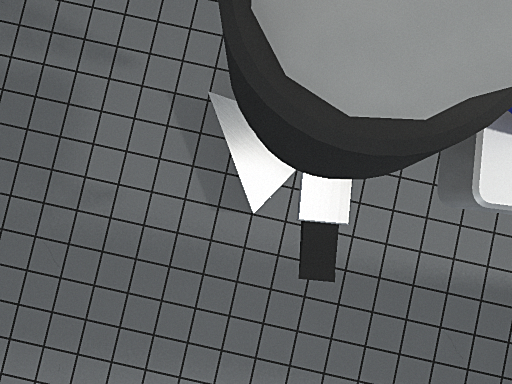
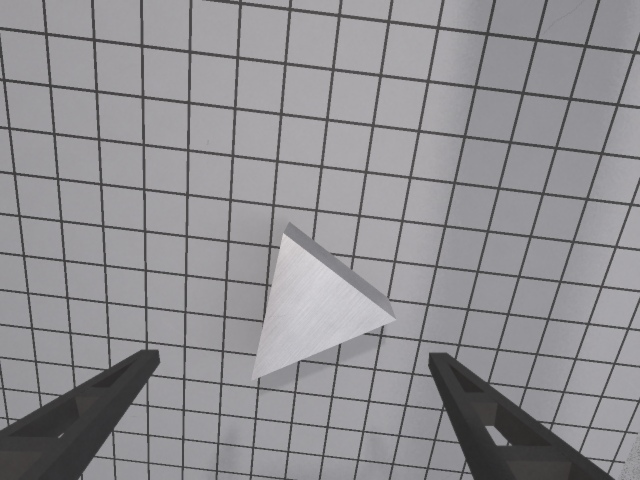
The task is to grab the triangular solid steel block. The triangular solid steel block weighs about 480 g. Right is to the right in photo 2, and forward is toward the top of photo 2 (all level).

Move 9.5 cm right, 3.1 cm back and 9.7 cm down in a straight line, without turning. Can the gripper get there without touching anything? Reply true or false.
false
